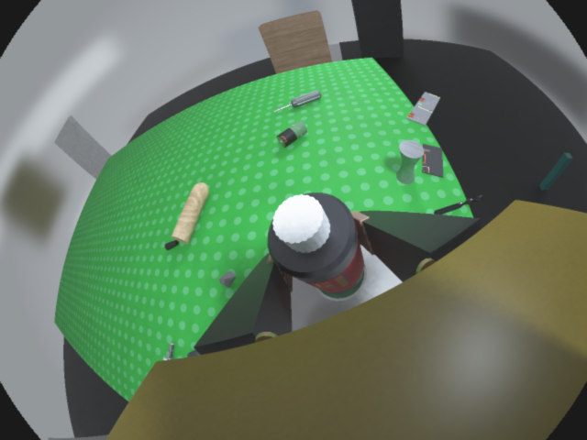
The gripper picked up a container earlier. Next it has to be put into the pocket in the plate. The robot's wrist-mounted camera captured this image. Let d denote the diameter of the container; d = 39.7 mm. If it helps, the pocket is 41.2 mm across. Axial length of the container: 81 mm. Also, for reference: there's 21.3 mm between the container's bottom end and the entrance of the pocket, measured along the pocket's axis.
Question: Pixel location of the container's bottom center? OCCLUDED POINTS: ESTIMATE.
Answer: (337, 266)
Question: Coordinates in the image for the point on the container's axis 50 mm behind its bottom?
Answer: (319, 244)
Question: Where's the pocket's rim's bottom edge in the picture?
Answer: (340, 298)
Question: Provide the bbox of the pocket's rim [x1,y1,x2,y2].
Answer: [314, 249, 364, 298]
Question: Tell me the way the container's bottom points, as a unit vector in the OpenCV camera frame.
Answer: [0.37, 0.42, 0.83]
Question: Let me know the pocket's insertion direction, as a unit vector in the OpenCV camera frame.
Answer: [0.27, 0.46, 0.85]
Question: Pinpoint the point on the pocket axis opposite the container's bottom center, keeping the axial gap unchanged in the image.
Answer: (336, 266)
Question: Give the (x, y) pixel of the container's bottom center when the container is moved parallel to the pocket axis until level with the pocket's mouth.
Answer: (339, 273)
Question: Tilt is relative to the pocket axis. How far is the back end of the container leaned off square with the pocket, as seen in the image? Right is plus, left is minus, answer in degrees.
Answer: -6°
